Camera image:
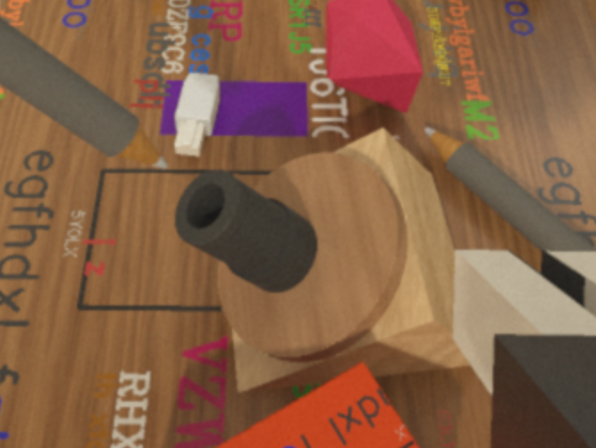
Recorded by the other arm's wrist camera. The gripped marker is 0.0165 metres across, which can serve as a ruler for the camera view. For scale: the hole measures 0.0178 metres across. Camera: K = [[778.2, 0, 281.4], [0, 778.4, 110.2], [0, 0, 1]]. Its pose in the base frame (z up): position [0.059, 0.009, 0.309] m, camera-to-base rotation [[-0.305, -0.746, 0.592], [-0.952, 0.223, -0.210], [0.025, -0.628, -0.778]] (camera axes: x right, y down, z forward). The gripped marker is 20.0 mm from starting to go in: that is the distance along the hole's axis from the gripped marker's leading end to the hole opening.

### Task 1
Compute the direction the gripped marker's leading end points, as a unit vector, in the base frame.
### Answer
[-0.26, -0.59, -0.76]

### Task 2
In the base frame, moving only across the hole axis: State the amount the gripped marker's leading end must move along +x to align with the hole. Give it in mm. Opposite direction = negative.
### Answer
-7.7

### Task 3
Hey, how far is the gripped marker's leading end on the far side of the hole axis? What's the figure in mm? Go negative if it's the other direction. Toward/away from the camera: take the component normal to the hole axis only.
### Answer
6.4

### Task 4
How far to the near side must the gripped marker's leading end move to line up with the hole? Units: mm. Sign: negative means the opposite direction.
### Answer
6.4

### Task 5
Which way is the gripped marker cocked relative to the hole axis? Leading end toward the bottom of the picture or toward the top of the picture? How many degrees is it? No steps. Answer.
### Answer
down, 3°

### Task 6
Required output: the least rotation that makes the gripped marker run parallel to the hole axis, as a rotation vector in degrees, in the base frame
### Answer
[3, -7, 5]

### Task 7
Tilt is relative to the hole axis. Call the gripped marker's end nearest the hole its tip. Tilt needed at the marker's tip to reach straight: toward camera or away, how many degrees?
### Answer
Away, 9°

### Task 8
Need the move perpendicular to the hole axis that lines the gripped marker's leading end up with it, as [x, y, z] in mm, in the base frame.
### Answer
[-7.7, 0.6, 0.6]

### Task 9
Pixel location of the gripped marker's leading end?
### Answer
(165, 166)

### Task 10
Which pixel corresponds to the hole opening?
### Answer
(205, 205)

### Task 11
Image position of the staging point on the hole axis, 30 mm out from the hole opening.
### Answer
(149, 171)

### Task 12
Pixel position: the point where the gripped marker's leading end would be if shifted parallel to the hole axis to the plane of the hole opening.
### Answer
(201, 189)

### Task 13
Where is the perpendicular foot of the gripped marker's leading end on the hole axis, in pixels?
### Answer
(168, 183)
